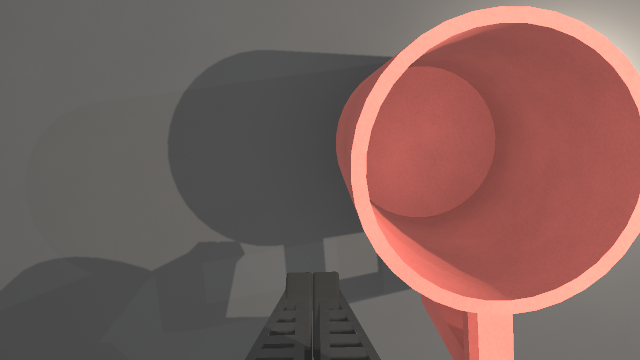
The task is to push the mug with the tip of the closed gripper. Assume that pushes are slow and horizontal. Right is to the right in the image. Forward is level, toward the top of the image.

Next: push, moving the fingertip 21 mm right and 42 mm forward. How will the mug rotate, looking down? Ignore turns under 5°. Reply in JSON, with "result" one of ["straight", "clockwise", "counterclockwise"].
{"result": "clockwise"}

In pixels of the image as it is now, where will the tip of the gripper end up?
(380, 145)

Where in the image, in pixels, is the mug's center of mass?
(444, 168)

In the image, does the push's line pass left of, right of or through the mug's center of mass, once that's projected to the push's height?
Left of it

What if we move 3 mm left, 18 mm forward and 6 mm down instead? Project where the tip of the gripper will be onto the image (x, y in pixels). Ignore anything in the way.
(304, 218)

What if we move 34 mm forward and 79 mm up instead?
(305, 237)
